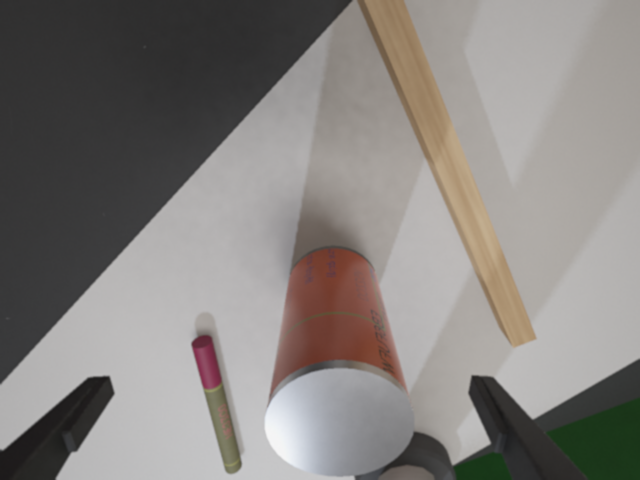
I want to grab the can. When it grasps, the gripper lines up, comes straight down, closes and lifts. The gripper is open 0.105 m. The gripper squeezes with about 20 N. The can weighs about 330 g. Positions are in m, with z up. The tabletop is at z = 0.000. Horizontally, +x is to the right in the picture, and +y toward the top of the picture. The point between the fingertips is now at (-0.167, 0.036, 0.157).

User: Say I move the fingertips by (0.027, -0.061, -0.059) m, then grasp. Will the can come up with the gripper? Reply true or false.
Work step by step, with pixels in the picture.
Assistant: Open fingertips: (252, 388) and (462, 388)
Their height above the table: 0.098 m
Way in: clear.
The fingers overlap it by 0.024 m from their tips.
Width at the pads: 0.066 m
Once gripped, the pads press on it head-on.
Weight: about 330 g
Center of mass: (335, 339), 0.002 m horizontally from the middle of where it's gripped
The pads can hold that.
Answer: true
